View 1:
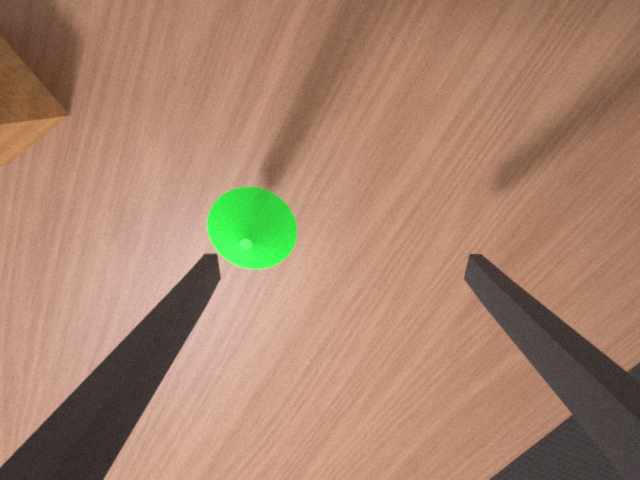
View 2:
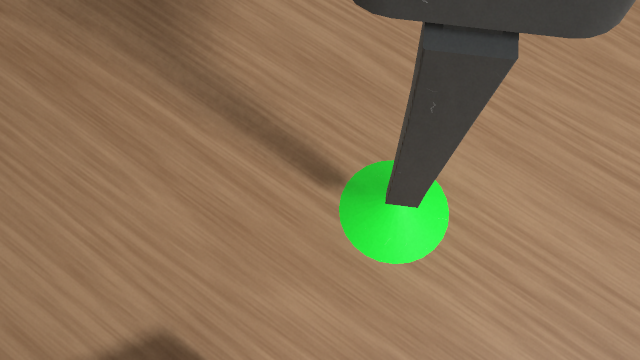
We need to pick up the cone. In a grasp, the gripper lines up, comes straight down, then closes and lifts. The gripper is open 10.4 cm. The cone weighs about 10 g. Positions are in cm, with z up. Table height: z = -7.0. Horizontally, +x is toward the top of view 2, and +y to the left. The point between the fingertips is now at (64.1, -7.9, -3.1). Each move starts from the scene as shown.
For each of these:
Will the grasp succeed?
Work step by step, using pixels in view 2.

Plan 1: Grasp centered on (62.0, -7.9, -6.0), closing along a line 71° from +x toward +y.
Open fingertips: (294, 116) and (526, 187)
Their height above the table: 1.0 cm
Way in: clear.
Between the pads: nothing. They close 0.5 cm short of it.
Answer: No.

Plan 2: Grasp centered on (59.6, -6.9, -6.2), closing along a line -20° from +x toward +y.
Open fingertips: (345, 324) and (419, 103)
Their height above the table: 0.8 cm
Way in: clear.
The fingers overlap it by 0.9 cm from their tips.
They meet a corner or a slope.
That's too steep for friction to hold.
Answer: No.
